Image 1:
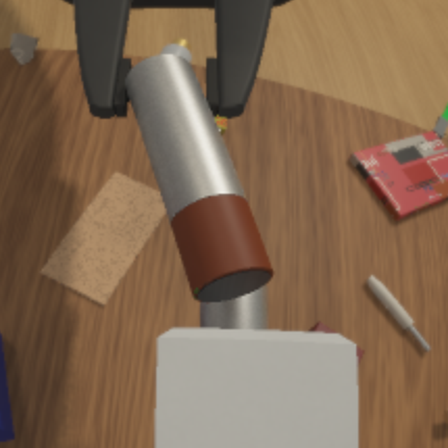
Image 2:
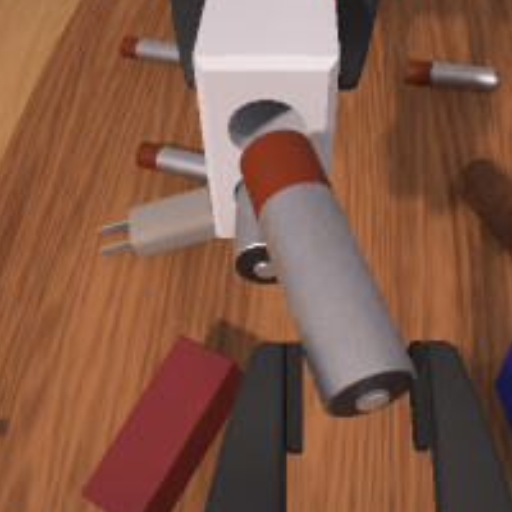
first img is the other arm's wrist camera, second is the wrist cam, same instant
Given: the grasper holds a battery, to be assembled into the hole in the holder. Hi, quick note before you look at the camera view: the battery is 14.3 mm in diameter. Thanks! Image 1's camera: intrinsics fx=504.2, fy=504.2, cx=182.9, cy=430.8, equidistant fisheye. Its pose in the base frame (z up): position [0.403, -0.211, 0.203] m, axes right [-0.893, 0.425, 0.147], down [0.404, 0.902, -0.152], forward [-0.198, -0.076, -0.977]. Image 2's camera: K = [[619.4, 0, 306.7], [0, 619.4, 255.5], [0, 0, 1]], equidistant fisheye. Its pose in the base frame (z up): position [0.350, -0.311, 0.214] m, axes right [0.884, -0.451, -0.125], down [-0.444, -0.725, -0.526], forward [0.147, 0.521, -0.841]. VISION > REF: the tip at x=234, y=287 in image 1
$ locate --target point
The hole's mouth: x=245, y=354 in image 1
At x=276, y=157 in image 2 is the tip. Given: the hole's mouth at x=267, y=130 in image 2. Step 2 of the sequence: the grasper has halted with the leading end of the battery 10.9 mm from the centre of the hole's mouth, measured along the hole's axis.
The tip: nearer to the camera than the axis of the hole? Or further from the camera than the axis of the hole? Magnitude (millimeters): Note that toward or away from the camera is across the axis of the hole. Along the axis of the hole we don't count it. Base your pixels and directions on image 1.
3.1 mm nearer

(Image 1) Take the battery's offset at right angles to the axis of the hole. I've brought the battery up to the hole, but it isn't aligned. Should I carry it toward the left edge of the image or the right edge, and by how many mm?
The right edge, 1.8 mm

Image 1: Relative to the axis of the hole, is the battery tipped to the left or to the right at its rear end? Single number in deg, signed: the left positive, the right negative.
+17

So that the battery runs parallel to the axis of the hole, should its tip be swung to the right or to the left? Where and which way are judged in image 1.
Left

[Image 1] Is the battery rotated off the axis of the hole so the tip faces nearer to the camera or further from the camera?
Further

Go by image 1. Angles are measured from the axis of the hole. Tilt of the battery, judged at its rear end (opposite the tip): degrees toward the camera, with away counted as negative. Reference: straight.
2°

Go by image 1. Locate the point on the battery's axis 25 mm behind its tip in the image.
x=192, y=167

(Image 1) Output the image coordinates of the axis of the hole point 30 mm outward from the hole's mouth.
x=242, y=199

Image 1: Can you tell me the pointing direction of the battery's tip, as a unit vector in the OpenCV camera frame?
[0.27, 0.96, -0.07]

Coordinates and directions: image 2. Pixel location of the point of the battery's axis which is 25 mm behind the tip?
x=317, y=260

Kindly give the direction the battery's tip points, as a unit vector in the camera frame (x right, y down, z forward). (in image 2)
[-0.30, -0.76, 0.57]

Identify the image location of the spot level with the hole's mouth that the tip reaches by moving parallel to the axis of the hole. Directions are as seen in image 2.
x=277, y=119

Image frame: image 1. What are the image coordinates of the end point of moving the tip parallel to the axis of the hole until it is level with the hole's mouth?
x=234, y=349

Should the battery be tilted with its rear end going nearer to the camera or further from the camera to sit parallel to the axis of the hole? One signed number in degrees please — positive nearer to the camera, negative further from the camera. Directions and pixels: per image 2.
-1

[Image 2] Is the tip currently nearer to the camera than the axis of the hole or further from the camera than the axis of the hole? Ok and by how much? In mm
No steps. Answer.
3.0 mm nearer

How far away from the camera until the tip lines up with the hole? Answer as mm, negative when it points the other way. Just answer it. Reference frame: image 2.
+3.0
